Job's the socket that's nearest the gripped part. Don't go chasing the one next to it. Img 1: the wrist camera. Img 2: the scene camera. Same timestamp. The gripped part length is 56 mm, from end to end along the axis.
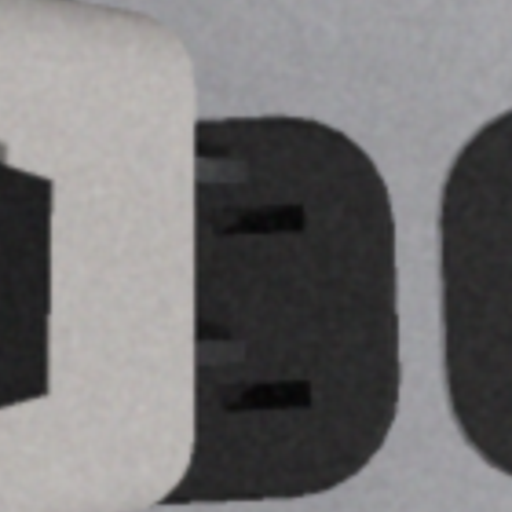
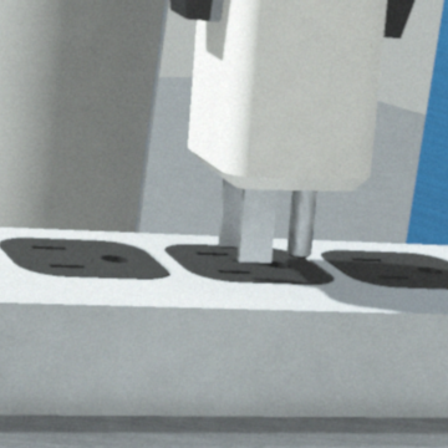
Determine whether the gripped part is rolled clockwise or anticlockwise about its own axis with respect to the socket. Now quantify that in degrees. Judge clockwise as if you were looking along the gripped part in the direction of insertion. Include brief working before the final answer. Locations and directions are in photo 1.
Across its tip, its midline runs from x=130, y=360 to x=131, y=160
Matched to the socket, that would run from x=136, y=360 to x=125, y=160
So it's rolled about 3° clockwise
So: clockwise, 3 degrees
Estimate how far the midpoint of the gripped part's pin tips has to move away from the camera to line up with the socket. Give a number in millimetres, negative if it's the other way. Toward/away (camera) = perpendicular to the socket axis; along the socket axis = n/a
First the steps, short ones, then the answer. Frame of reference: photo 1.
Photo 1: tip at x=130, y=260, socket at x=190, y=311
Photo 2: tip at x=269, y=255, socket at x=248, y=263
Let g be the gap along the axis, d the offset away from photo 1's camera, and s the offset downward in photo 1
s ≈ -3.5 mm
In photo 1 it looks 3.8 mm out along the axis: 0.51 g + 0.86 d + 0.01 s = 3.8
In photo 2 it looks 2.1 mm out along the axis: 0.97 g + 0.07 d + 0.23 s = 2.1
Solving: g = 2.8 mm, d = 2.8 mm
So: -2.8
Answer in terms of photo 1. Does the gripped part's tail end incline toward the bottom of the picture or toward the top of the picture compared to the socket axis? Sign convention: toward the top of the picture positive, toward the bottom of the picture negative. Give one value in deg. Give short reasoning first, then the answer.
Tip at x=130, y=260
10 mm back along its center line: x=45, y=260
If it were straight, that would be at x=38, y=254
The difference has a component of 5.1 px toward the bottom of the picture
At about 14.96 px/mm, that's 5.1 / 14.96 = 0.3 mm
Its tail end leans asin(0.3 / 10) = 2° that way, so its tip points toward the top of the picture
So: -2
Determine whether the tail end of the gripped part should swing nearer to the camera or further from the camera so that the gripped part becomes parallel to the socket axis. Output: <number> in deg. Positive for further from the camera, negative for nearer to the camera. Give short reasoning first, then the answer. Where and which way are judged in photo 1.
Tip at x=130, y=260
10 mm back along its center line: x=45, y=260
If it were straight, that would be at x=38, y=254
The difference has a component of 6.6 px nearer to the camera
At about 14.78 px/mm, that's 6.6 / 14.78 = 0.4 mm
Its tail end leans asin(0.4 / 10) = 2° that way, so its tip points further from the camera
So: 2
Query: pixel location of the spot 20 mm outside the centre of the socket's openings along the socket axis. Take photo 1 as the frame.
x=6, y=306
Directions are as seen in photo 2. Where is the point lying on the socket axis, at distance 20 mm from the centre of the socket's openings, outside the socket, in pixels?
x=262, y=162
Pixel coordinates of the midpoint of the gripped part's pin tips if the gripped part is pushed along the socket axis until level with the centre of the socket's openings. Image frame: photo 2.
x=267, y=269
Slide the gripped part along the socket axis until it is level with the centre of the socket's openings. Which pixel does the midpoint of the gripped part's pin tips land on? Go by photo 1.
x=154, y=261
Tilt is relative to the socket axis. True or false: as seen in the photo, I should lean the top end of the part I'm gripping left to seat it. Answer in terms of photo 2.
False
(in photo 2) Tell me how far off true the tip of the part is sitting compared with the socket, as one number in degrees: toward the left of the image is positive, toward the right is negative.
-3°
